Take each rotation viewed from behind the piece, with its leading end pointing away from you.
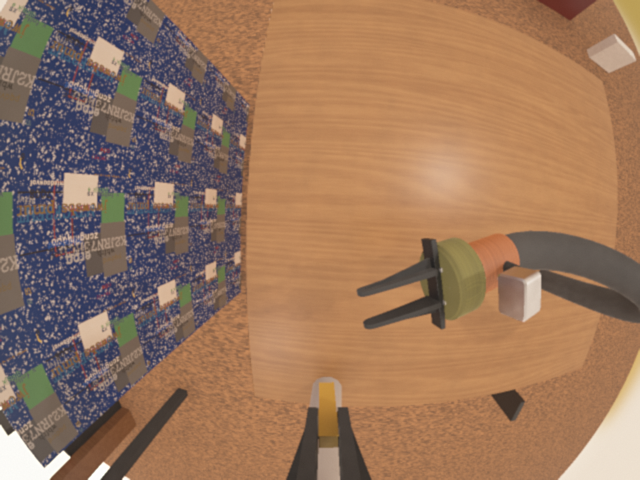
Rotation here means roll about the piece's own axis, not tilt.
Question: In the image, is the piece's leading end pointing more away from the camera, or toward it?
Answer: Away
